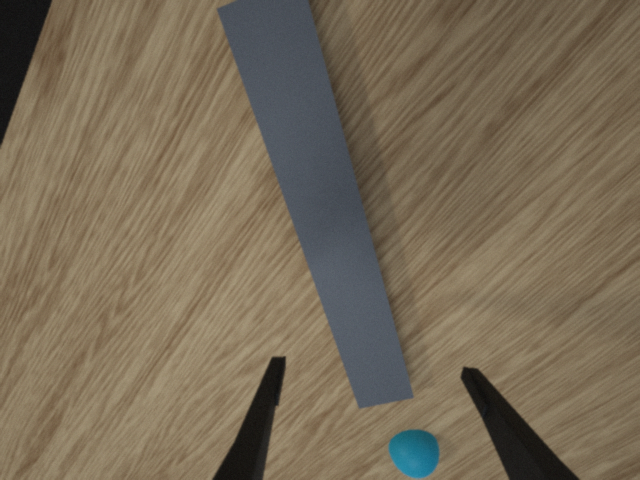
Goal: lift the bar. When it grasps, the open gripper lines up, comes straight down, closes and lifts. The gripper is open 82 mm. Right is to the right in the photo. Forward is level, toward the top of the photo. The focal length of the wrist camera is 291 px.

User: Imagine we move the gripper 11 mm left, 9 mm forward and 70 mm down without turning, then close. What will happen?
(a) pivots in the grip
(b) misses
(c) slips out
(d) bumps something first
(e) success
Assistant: e

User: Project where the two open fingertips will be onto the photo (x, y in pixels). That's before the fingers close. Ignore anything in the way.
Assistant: (283, 275) and (403, 282)

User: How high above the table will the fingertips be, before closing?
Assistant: 5 mm
